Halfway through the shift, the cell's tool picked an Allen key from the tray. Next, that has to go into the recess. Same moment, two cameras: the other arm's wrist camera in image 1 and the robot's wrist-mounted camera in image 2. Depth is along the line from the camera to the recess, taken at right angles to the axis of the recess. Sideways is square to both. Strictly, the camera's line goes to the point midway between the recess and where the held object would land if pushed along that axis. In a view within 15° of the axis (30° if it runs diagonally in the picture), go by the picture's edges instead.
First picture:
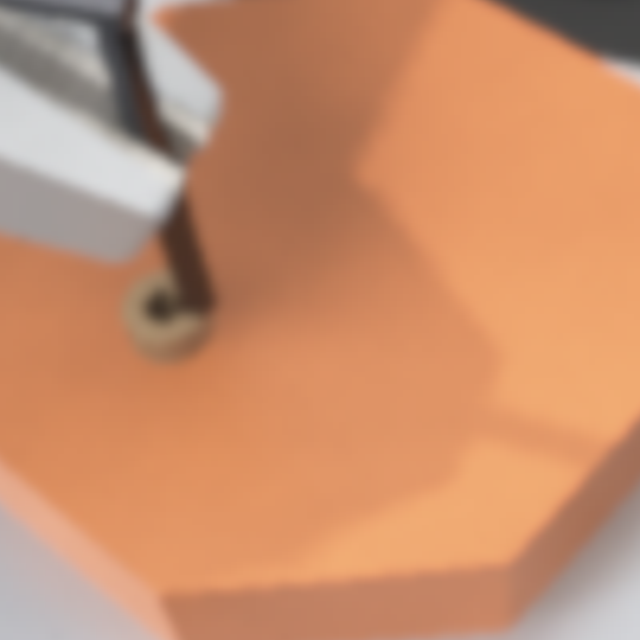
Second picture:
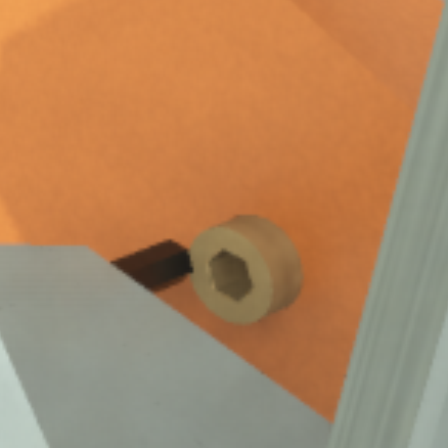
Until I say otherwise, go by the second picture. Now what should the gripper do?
Shift the Allen key 3.2 mm toward the bottom of the picture and 3.1 mm toward the viewer. Then slide it straight in.
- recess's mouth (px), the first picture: (164, 305)
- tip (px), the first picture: (199, 303)
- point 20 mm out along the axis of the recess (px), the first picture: (127, 185)
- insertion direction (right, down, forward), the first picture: [0.11, 0.58, 0.81]
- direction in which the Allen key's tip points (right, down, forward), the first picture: [0.11, 0.56, 0.82]
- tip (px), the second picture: (177, 260)
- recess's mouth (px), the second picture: (229, 275)
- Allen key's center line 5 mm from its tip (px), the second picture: (142, 273)
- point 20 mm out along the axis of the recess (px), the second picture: (82, 341)
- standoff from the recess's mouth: 1.9 mm
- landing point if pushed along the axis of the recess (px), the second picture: (190, 254)
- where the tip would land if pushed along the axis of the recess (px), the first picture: (202, 314)

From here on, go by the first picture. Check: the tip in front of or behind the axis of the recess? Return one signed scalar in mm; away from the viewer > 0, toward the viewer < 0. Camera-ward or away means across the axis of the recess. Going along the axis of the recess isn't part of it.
-2.7
